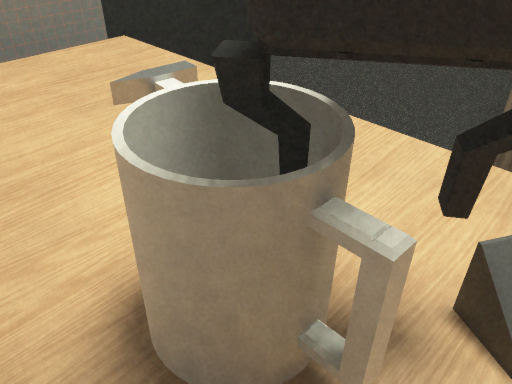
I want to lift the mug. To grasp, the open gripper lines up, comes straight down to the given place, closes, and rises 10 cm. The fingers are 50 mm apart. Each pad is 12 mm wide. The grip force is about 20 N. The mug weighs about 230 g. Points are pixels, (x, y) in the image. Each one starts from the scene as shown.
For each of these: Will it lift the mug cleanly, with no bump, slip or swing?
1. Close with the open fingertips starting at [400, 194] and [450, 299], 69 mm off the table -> No.
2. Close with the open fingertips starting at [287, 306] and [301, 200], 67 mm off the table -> Yes.
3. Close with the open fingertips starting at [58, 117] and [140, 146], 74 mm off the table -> No.
